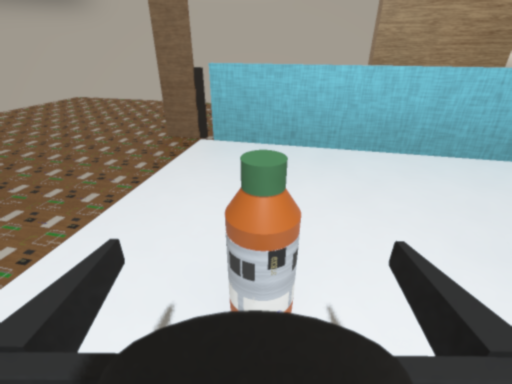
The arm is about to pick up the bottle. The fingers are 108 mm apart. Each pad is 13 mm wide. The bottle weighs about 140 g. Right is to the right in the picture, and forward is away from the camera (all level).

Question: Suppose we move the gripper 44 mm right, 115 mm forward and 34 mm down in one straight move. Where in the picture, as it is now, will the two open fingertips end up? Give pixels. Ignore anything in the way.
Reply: (244, 191) and (374, 192)

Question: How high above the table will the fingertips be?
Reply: 75 mm

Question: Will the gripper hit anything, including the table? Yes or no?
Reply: Yes

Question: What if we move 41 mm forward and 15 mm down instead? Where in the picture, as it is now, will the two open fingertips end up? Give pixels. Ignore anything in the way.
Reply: (159, 222) and (352, 224)

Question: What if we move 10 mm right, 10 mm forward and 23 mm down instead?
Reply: (163, 274) and (391, 276)
